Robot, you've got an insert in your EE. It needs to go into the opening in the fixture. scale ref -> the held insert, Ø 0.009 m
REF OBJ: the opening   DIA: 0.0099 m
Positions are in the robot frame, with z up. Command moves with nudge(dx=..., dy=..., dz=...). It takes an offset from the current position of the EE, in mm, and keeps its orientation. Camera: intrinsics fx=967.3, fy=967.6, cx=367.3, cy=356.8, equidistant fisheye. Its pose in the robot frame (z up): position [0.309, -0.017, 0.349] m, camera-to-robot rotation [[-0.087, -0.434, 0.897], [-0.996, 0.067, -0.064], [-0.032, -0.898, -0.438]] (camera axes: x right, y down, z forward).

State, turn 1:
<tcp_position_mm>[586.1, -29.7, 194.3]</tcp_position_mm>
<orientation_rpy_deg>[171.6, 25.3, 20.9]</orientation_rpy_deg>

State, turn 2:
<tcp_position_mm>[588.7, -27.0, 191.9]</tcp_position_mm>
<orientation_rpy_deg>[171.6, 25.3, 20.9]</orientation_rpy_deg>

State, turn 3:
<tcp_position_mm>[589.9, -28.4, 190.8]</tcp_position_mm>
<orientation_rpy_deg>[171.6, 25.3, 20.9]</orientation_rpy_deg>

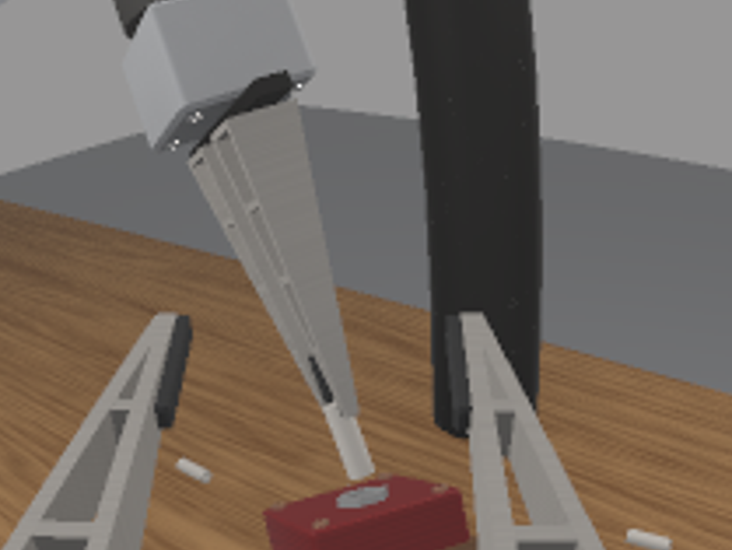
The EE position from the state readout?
[589.9, -28.4, 190.8]
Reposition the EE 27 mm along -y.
nudge(dx=0.0, dy=-27.0, dz=0.0)
